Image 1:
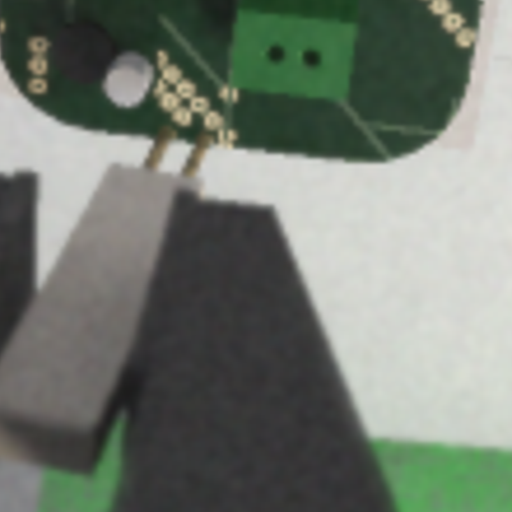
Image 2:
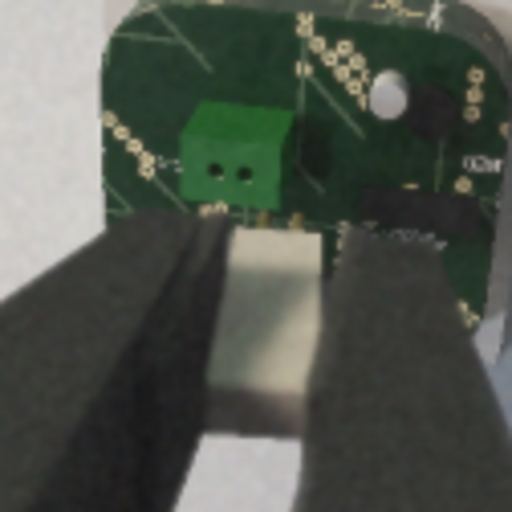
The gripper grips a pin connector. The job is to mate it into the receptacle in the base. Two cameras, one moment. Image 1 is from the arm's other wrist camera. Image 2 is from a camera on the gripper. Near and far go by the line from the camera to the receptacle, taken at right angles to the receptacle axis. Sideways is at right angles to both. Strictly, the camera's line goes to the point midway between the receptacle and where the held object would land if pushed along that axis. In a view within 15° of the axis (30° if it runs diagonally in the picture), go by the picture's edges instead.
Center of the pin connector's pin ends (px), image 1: (185, 136)
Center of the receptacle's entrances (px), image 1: (292, 56)
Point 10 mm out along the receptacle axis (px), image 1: (283, 113)
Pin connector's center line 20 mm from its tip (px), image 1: (95, 319)
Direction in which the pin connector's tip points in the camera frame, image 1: [0.22, -0.56, 0.80]
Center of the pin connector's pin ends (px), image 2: (281, 218)
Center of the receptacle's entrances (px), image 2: (230, 173)
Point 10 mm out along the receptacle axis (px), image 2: (204, 226)
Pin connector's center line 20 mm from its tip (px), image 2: (268, 331)
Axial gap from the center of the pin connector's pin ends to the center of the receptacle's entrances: 10.9 mm
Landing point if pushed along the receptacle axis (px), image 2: (303, 159)
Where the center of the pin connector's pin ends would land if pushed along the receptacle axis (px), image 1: (203, 72)
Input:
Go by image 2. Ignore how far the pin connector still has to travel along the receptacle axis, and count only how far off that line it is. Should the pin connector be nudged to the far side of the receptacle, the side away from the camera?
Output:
Yes
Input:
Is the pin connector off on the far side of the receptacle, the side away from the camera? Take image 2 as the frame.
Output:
No
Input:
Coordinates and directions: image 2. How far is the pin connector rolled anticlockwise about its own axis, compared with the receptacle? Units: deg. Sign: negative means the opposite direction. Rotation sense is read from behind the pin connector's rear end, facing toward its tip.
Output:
0
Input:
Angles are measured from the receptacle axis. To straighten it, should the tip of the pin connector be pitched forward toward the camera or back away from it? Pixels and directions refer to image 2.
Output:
The tip should be pitched forward toward the camera.
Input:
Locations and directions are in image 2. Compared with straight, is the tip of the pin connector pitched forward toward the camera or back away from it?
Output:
The tip is pitched back away from the camera.
